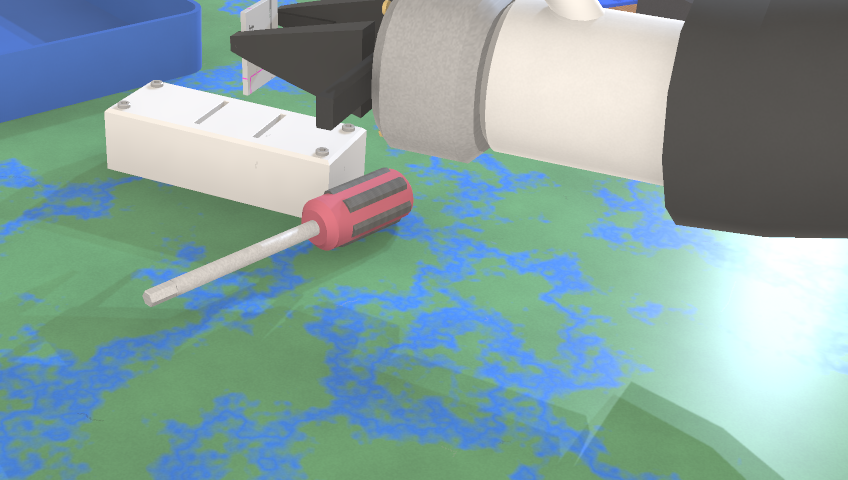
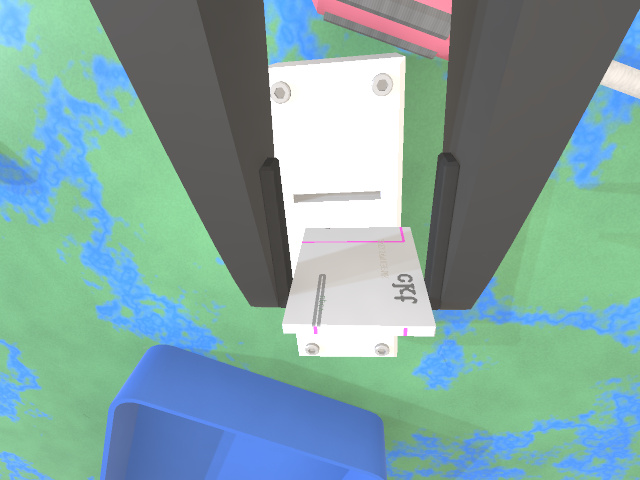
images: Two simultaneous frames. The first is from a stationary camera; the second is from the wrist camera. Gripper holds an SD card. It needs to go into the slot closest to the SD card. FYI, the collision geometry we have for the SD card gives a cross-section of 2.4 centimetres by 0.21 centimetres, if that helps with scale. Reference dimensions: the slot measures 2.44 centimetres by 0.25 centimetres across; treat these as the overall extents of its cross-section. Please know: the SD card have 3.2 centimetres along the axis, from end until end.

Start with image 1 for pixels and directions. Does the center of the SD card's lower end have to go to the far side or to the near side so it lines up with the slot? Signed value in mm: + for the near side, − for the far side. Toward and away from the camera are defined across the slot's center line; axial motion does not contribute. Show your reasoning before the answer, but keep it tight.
Image 1: leading end at (261, 84), slot at (269, 125)
Image 2: leading end at (357, 230), slot at (336, 197)
Let g be the gap along the axis, d the offset away from image 1's camera, and s the offset to the right in image 1
s ≈ -3.3 mm
In image 1 it looks 15.3 mm out along the axis: 0.91 g + 0.42 d = 15.3
In image 2 it looks 5.7 mm across the axis (right is positive): -0.8 d - 0.6 s = 5.7
Solving: g = 19.0 mm, d = -4.6 mm
Final answer: -4.6
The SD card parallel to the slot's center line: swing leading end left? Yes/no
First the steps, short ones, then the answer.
Leading end at (261, 84)
30 mm back along its center line: (259, 7)
If it were straight, that would be at (262, 8)
The difference has a component of 2.8 px left
At about 2.76 px/mm, that's 2.8 / 2.76 = 1.0 mm
Its back end leans asin(1.0 / 30) = 2° that way, so its leading end points right
Final answer: yes
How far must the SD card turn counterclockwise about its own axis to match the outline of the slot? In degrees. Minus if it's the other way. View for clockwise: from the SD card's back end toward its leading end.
2
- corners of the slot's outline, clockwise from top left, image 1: (251, 136), (280, 113), (286, 114), (257, 137)
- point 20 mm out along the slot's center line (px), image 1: (270, 77)
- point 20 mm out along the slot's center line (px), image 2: (332, 230)
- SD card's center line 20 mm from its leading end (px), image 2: (357, 284)
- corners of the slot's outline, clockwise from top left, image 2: (293, 194), (381, 191), (381, 199), (294, 203)
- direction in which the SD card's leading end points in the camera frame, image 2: [0.08, -0.51, 0.85]
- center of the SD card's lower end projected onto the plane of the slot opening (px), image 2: (357, 199)
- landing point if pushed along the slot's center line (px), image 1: (260, 130)
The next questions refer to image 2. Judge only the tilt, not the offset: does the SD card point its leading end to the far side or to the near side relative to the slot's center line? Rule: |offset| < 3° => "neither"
neither
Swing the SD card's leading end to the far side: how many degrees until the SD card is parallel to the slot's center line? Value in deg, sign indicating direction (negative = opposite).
2
